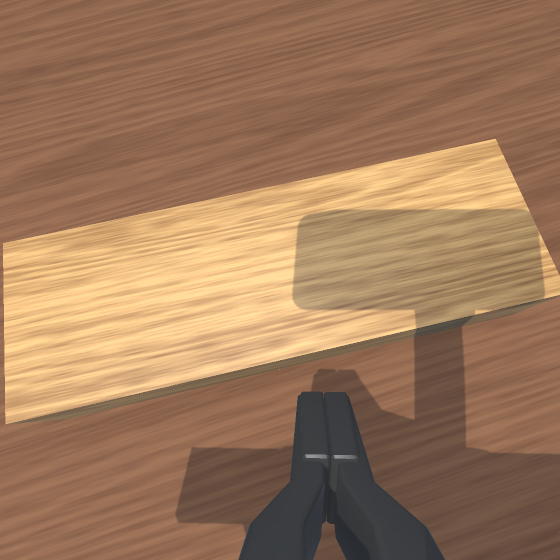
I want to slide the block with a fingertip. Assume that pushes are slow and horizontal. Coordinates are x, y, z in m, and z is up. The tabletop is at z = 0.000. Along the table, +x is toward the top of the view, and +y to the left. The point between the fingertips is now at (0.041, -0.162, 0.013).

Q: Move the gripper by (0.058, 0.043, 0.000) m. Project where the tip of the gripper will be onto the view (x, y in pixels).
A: (183, 229)

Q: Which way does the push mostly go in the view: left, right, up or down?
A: up

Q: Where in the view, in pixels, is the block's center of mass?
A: (276, 281)

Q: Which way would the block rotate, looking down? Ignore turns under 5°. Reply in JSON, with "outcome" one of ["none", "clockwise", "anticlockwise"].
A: {"outcome": "clockwise"}
